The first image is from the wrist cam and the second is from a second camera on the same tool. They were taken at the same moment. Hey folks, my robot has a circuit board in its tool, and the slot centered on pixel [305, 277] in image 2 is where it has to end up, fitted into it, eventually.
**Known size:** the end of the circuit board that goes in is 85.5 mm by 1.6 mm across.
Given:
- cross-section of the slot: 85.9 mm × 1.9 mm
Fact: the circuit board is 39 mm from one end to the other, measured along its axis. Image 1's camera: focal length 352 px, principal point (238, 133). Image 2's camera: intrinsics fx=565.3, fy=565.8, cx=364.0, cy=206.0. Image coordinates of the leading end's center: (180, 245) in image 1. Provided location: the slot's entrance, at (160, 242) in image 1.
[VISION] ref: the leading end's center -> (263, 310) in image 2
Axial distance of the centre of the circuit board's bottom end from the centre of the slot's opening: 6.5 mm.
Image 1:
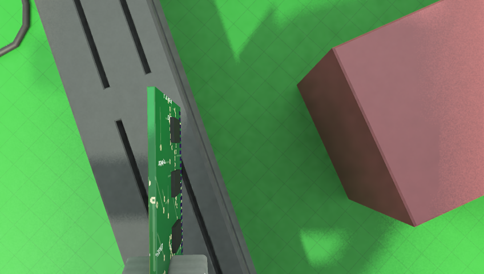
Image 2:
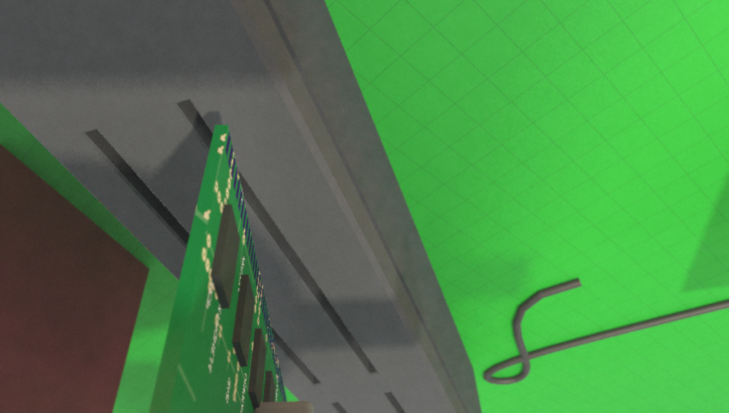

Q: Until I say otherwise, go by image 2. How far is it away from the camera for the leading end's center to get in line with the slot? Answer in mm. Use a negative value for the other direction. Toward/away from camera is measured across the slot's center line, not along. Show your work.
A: Image 2: leading end at (263, 310), slot at (305, 277)
Image 1: leading end at (180, 245), slot at (160, 242)
Let g be the gap along the axis, d the offset away from image 2's camera, and s the offset to the right in image 2
s ≈ -7.2 mm
In image 2 it looks 6.1 mm out along the axis: 0.81 g + 0.58 d + 0.02 s = 6.1
In image 1 it looks -3.1 mm out along the axis: 0.31 g - 0.8 d + 0.51 s = -3.1
Solving: g = 6.4 mm, d = 1.8 mm
Answer: -1.8
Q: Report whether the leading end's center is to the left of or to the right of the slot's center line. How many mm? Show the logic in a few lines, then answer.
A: Leading end at (263, 310), slot at (305, 277)
Gap along the axis ≈ 6.5 mm
Pushed straight in, it lands at (266, 281)
Its miss has a component of 38.7 px to the left
Scale that way ≈ 5.34 px/mm
Offset = 38.7 / 5.34 = 7.2 mm
Answer: left, 7.2 mm
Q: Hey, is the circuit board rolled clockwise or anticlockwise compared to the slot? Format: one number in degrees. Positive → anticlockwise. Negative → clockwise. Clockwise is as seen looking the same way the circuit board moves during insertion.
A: -19
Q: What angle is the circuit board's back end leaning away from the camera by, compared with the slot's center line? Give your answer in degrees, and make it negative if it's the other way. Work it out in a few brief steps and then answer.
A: Leading end at (263, 310)
10 mm back along its center line: (258, 361)
If it were straight, that would be at (259, 361)
The difference has a component of 0.2 px nearer to the camera
At about 2.84 px/mm, that's 0.2 / 2.84 = 0.1 mm
Its back end leans asin(0.1 / 10) = 1° that way, so its leading end points further from the camera
Answer: -1
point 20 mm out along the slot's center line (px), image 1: (145, 262)
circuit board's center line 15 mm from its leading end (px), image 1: (172, 260)
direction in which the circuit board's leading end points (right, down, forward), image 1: [-0.03, 0.04, 1.00]
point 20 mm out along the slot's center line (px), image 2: (302, 376)
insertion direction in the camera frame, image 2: [-0.05, -0.73, 0.68]
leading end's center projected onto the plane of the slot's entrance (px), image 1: (183, 239)
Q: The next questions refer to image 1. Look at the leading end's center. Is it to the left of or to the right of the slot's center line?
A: right
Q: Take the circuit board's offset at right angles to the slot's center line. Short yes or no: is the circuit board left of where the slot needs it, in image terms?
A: No
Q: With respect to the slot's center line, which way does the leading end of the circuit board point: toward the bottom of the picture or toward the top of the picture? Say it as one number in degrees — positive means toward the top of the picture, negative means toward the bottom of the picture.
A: 0
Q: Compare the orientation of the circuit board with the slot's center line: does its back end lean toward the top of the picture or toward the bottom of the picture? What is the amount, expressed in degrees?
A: 0°
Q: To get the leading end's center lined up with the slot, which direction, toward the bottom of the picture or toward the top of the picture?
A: down
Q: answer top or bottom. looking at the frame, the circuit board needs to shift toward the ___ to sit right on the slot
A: bottom
